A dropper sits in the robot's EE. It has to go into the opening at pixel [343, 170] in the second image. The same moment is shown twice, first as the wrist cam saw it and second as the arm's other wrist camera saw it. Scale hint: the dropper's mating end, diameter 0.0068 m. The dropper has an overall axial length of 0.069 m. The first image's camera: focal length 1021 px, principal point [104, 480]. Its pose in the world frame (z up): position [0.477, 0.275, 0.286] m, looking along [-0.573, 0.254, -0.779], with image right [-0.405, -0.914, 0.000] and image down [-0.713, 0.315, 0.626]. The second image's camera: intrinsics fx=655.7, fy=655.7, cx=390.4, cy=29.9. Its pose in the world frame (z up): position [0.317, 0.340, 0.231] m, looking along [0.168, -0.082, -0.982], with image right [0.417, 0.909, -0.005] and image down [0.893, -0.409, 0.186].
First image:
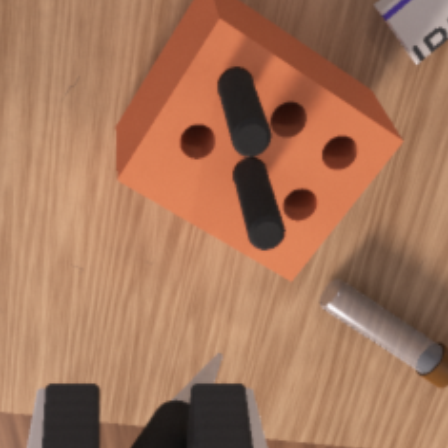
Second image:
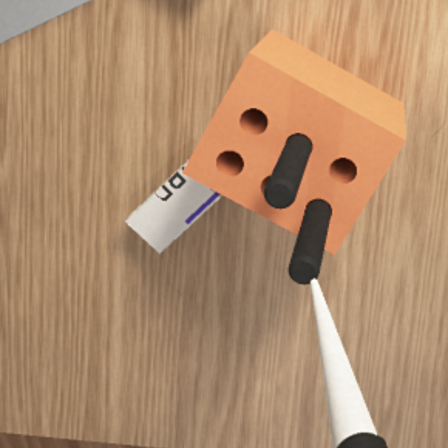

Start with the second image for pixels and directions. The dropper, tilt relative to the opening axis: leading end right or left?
Left
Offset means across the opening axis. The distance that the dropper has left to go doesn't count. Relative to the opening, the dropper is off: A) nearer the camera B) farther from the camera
A
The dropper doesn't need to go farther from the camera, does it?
Yes, it does.
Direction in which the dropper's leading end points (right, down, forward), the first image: [0.29, -0.42, 0.86]
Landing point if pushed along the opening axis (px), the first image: [191, 187]
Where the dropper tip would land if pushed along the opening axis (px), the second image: [345, 135]
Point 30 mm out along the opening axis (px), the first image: [207, 191]
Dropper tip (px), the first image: [219, 356]
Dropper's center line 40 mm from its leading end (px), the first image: [169, 437]
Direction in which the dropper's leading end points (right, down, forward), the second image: [-0.29, -0.37, 0.88]
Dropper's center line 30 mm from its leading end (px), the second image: [351, 426]
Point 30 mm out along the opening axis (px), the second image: [334, 215]
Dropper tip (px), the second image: [313, 282]
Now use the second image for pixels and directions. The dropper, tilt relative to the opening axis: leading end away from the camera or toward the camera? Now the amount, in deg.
Toward, 8.6 degrees
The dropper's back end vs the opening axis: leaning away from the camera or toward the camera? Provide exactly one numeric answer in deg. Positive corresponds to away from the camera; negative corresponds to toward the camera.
8.6
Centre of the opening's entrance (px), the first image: [197, 141]
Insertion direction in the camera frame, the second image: [0.00, -0.19, 0.98]
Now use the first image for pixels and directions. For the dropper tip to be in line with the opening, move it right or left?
Right
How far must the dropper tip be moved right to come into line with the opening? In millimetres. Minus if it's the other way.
3.5
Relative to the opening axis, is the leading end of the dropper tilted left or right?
Right
